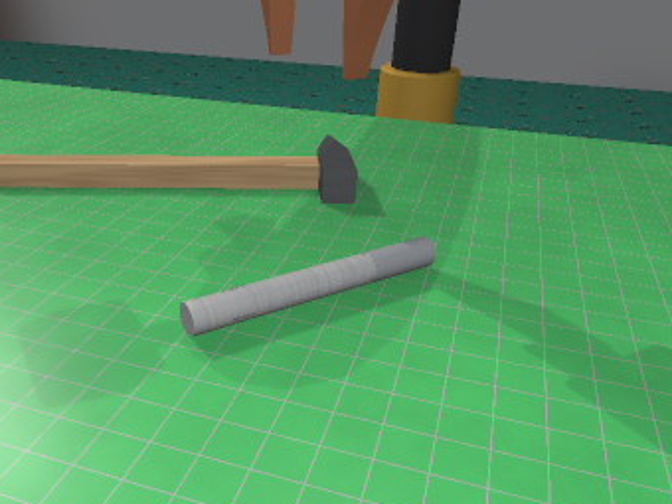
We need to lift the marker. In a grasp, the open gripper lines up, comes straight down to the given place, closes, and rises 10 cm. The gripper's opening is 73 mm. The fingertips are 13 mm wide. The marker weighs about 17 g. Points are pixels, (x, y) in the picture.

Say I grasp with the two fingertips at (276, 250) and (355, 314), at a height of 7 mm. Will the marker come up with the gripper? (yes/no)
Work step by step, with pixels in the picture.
Way in: clear.
The fingers overlap it by 10 mm from their tips.
Width at the pads: 15 mm
Once gripped, the pads press on it head-on.
Weight: about 17 g
Center of mass: (318, 281), 0 mm horizontally from the middle of where it's gripped
The pads can hold that.
Answer: yes
